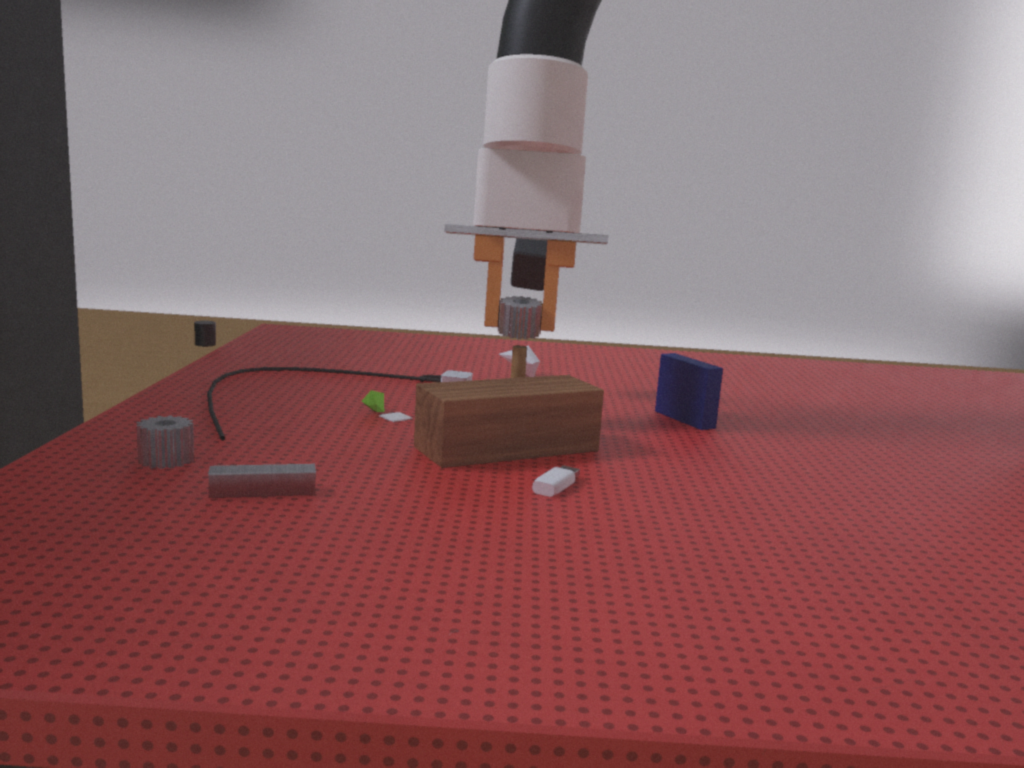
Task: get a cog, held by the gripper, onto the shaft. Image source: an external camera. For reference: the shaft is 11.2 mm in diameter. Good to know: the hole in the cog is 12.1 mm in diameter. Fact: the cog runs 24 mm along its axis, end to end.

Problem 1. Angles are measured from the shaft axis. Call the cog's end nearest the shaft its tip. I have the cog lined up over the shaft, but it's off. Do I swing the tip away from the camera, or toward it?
Toward the camera.
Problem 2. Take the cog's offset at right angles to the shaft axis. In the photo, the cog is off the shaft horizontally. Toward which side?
The left side
